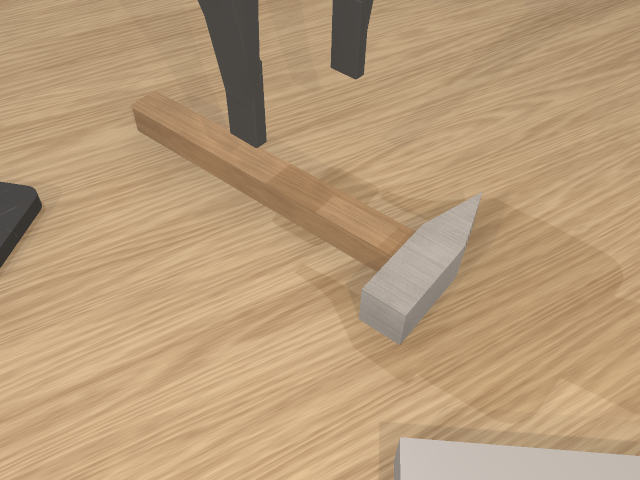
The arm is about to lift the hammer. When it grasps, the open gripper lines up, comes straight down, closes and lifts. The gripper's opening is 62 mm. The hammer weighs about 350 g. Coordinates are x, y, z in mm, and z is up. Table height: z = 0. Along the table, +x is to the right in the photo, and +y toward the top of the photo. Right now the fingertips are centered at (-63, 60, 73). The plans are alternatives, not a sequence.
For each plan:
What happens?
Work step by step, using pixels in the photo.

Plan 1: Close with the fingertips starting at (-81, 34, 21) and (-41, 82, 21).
Open fingertips: (262, 221) and (341, 160)
Their height above the table: 21 mm
Way in: clear.
Between the pads: nothing. They close 3 mm short of it.
Answer: The fingers miss it, and close on air.

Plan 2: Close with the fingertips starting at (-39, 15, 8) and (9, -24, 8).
Open fingertips: (347, 269) and (456, 336)
Their height above the table: 8 mm
Way in: clear.
The fingers overlap it by 16 mm from their tips.
Width at the pads: 22 mm
Once gripped, the pads press on it head-on.
Weight: about 350 g
Center of mass: (400, 255), 25 mm horizontally from the middle of where it's gripped
The pads can hold that.
Answer: It's held firmly, and lifts cleanly.

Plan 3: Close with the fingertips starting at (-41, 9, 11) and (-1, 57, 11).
Open fingertips: (343, 274) and (416, 206)
Their height above the table: 11 mm
Way in: clear.
The fingers overlap it by 7 mm from their tips.
Width at the pads: 20 mm
Once gripped, the pads press on it head-on.
Weight: about 350 g
Center of mass: (400, 255), 15 mm horizontally from the middle of where it's gripped
The pads can hold that.
Answer: It's held firmly, and lifts cleanly.

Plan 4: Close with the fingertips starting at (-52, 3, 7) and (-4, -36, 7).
Open fingertips: (320, 290) and (431, 361)
Their height above the table: 7 mm
Way in: clear.
The fingers overlap it by 17 mm from their tips.
Width at the pads: 22 mm
Once gripped, the pads press on it head-on.
Weight: about 350 g
Center of mass: (400, 255), 38 mm horizontally from the middle of where it's gripped
The pads can hold that.
Answer: It's held firmly, and lifts cleanly.

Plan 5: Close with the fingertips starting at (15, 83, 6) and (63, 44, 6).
Open fingertips: (438, 180) and (539, 230)
Their height above the table: 6 mm
Way in: clear.
Between the pads: nothing. They close 5 mm to the side of it.
Answer: The fingers miss it, and close on air.

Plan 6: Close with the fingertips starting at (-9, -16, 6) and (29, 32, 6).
Open fingertips: (414, 325) and (479, 247)
Their height above the table: 6 mm
Way in: a finger hits the hammer at (397, 303).
Answer: A finger hits the hammer on the way in.

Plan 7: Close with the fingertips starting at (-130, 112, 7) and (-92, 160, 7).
Open fingertips: (189, 143) and (259, 96)
Their height above the table: 7 mm
Way in: a finger hits the hammer at (177, 124).
Answer: A finger hits the hammer on the way in.

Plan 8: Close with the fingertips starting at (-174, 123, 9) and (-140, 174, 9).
Open fingertips: (118, 127) and (188, 80)
Their height above the table: 9 mm
Way in: clear.
The fingers overlap it by 9 mm from their tips.
Width at the pads: 20 mm
Once gripped, the pads press on it head-on.
Weight: about 350 g
Center of mass: (400, 255), 190 mm horizontally from the middle of where it's gripped
That's more twist than the pads can resist.
Answer: It swings in the fingers, since they grip too far from its center of mass.
